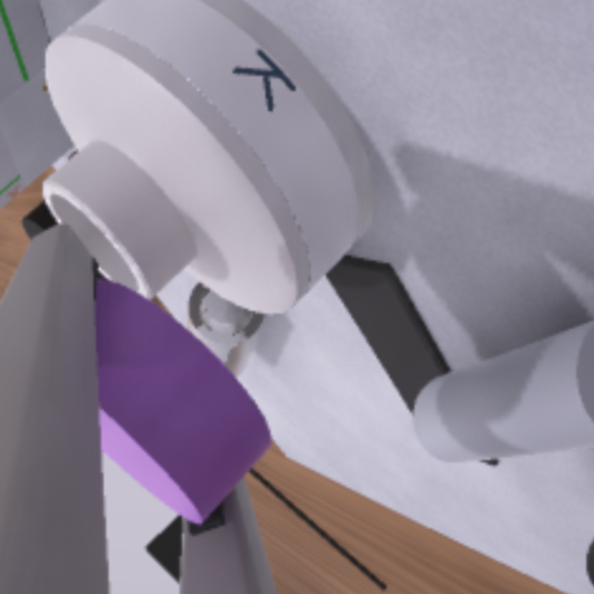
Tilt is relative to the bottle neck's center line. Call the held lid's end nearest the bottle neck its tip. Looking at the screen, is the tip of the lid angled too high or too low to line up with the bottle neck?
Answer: Too high
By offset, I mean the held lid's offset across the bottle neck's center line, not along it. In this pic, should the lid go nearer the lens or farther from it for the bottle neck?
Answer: Farther
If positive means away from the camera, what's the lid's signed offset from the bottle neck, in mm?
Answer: -28.2 mm
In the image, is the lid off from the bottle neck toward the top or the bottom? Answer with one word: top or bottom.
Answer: bottom
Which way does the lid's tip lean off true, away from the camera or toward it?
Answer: Away
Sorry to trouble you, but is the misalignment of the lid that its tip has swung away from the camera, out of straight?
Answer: Yes
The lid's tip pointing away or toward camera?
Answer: away
